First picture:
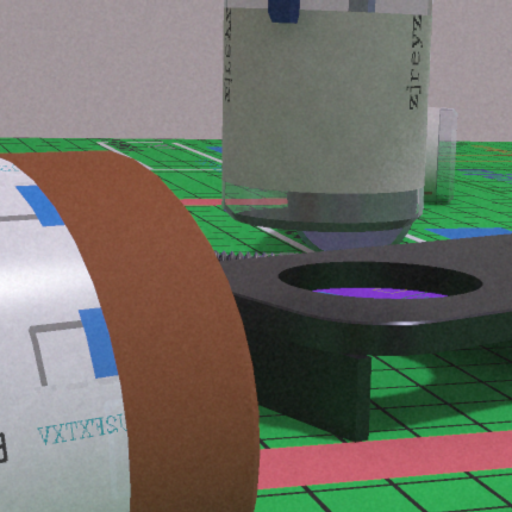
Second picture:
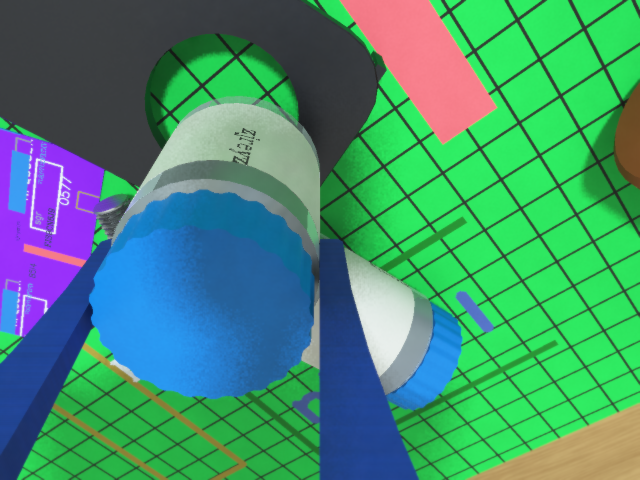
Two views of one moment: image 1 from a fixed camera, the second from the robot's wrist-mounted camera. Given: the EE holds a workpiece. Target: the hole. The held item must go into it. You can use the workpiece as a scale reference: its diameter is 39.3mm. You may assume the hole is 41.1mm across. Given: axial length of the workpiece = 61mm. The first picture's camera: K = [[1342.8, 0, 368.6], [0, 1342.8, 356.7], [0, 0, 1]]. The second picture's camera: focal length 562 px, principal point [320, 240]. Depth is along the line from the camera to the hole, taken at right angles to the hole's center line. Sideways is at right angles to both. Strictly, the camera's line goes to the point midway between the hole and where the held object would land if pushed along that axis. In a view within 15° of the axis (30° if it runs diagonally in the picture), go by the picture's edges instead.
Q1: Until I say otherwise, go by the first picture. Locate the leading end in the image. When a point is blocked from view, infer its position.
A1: [322, 218]
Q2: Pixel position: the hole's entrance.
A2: [380, 278]
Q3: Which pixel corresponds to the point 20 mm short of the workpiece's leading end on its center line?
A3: [325, 115]
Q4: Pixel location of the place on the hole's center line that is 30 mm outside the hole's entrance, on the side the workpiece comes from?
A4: [386, 127]
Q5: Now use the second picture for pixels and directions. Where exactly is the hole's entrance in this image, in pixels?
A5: [222, 113]
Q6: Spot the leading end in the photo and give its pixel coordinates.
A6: [244, 167]
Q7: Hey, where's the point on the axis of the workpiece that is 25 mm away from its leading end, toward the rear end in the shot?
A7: [231, 215]
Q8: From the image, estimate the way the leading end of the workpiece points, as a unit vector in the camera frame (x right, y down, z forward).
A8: [0.00, -0.53, 0.85]
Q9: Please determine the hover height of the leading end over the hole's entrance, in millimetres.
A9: 12.0 mm
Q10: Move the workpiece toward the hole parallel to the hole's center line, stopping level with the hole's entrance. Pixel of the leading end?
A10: [249, 149]
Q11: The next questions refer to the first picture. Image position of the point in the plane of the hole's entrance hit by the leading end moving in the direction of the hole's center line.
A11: [320, 279]
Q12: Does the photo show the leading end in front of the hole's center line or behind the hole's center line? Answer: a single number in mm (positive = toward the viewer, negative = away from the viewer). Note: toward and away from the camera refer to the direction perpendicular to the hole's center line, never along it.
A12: +3.0
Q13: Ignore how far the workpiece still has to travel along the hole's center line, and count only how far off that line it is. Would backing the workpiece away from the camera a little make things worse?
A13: No
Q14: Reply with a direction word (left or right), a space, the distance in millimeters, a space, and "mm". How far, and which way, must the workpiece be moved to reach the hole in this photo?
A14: right 11.9 mm
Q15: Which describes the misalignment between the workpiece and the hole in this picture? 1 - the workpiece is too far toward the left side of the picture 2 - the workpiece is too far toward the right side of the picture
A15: 1
